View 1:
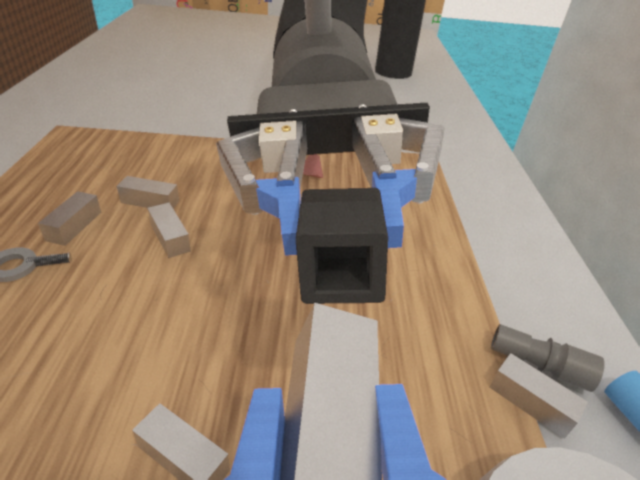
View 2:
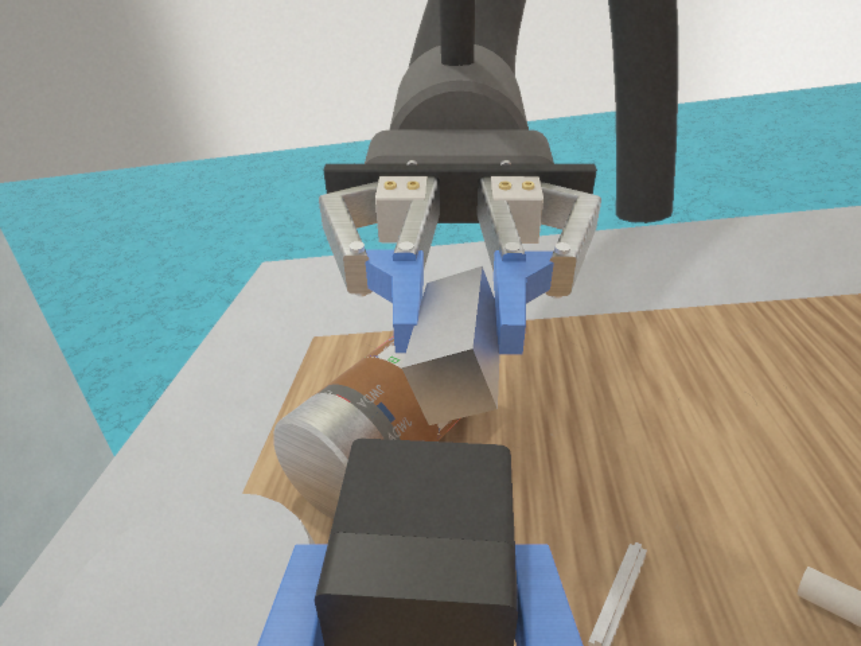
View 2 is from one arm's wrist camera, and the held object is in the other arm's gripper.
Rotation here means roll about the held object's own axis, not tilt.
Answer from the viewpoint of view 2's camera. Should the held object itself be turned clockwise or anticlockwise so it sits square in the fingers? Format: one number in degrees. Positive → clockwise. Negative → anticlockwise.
21.0
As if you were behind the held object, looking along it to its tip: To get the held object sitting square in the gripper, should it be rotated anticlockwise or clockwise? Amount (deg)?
21.0° anticlockwise
